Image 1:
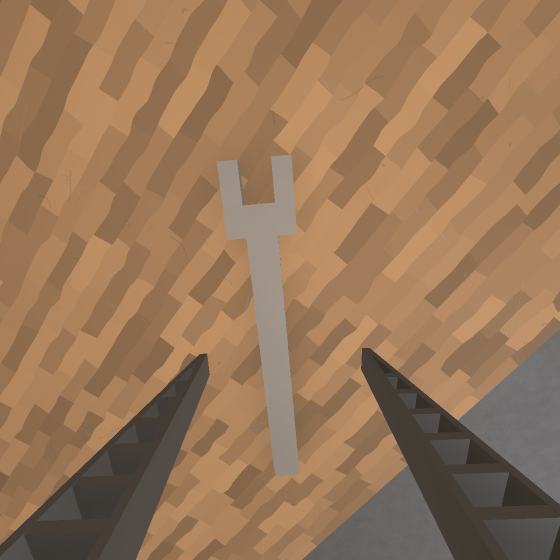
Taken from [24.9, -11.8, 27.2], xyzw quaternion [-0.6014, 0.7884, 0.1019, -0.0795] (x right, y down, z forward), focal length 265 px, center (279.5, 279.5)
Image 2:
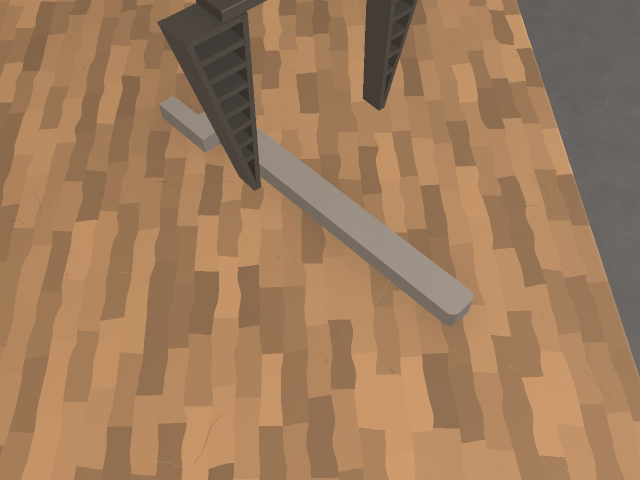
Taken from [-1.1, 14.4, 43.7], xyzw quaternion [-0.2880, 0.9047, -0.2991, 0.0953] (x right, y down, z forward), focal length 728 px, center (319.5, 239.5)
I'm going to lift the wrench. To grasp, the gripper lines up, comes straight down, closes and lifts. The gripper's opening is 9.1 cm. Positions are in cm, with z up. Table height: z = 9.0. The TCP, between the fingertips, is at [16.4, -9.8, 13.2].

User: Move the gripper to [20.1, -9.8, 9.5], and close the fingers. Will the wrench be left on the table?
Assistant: No
